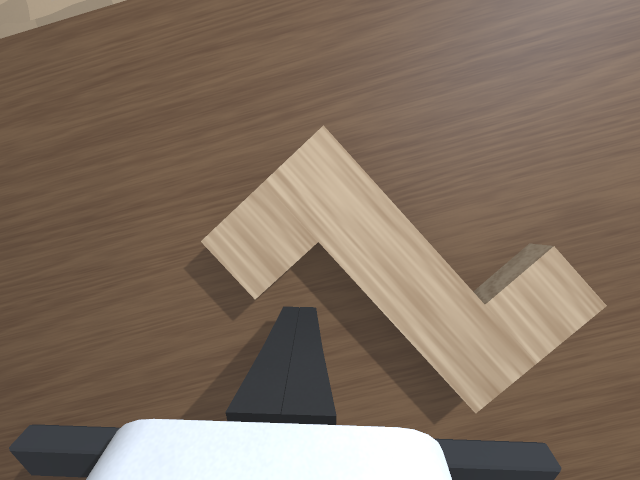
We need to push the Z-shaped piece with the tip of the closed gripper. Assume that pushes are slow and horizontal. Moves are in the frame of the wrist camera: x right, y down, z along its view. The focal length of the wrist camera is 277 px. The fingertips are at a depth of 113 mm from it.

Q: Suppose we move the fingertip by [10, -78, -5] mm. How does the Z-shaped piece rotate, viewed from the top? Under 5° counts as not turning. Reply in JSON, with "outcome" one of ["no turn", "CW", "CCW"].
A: {"outcome": "CW"}

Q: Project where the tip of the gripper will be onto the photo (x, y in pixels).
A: [326, 121]

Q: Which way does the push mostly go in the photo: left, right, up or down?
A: up
